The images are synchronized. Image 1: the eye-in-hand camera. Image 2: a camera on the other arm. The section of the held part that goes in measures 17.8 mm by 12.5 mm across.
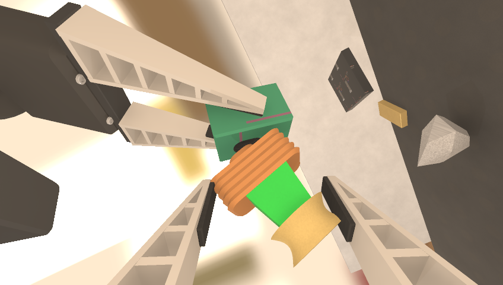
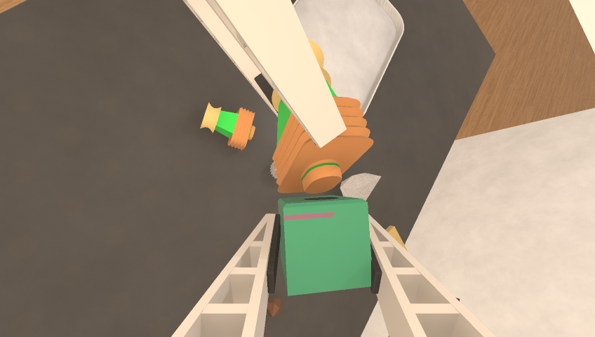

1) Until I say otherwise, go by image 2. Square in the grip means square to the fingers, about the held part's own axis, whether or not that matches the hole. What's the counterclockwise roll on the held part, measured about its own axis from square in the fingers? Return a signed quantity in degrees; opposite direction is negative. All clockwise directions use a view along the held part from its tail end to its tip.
14
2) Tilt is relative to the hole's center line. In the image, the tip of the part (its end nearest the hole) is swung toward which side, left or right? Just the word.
right
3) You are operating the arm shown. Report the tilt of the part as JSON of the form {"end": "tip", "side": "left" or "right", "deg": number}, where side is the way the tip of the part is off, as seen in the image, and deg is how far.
{"end": "tip", "side": "right", "deg": 9}
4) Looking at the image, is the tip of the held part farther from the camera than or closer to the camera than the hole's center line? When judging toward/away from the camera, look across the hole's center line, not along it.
closer
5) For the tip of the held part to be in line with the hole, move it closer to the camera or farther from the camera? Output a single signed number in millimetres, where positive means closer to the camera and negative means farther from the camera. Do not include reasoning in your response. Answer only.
-5.3
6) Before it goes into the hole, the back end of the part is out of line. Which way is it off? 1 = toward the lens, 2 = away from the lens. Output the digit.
2
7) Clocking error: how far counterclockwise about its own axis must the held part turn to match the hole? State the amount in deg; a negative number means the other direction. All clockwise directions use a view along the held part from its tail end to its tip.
-13
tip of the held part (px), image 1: (241, 155)
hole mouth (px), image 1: (248, 145)
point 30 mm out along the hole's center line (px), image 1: (265, 193)
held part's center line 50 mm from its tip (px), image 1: (307, 227)
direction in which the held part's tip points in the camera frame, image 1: [-0.62, -0.63, 0.47]
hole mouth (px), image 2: (320, 198)
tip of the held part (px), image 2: (322, 185)
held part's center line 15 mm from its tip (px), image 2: (314, 150)
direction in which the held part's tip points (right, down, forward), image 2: [0.18, 0.91, -0.38]
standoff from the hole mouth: 5.0 mm
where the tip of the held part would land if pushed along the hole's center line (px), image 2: (323, 199)
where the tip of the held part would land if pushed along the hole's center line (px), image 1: (239, 147)
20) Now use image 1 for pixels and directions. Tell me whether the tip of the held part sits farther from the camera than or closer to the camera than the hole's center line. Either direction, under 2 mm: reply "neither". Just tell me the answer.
neither
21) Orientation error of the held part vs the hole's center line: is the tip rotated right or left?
left
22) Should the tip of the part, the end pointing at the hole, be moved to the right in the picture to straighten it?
Yes
